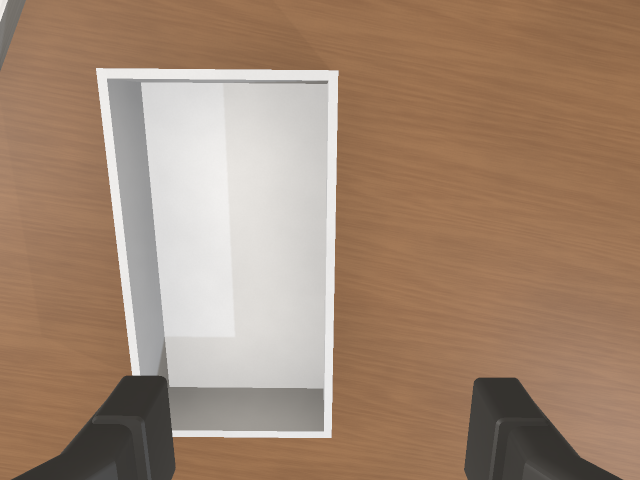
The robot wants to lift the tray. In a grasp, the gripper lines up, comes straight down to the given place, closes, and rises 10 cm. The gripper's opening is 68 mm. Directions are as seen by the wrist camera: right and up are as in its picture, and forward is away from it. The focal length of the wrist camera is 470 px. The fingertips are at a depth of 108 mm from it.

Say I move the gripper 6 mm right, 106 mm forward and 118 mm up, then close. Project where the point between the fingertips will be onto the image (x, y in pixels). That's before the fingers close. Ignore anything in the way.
(333, 73)

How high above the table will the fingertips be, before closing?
21 mm

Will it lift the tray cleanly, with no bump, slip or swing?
No

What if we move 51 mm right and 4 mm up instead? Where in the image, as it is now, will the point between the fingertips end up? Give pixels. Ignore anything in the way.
(542, 406)

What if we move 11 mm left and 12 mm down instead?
(270, 479)

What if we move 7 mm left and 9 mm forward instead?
(292, 411)

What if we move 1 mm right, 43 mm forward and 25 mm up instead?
(321, 293)

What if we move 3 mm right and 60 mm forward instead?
(328, 359)

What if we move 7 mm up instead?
(320, 396)
